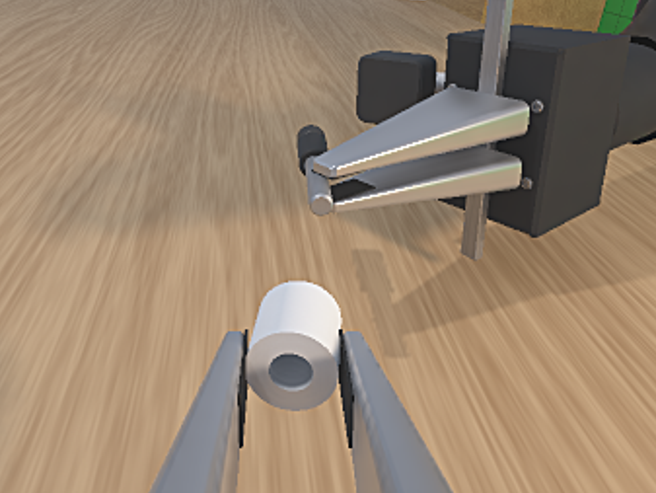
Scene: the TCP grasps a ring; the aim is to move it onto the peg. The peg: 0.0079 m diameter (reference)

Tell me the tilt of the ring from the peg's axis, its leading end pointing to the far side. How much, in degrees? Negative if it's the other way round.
1

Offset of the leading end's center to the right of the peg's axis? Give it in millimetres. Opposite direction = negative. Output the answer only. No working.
-8.8

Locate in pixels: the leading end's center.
(299, 316)

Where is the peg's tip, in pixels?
(321, 206)

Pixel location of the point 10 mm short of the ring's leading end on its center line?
(295, 343)

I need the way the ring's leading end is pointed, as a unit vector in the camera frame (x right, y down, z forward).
[0.13, -0.33, 0.94]

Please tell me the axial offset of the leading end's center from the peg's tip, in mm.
59.1

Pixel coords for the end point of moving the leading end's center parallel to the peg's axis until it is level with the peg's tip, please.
(294, 211)
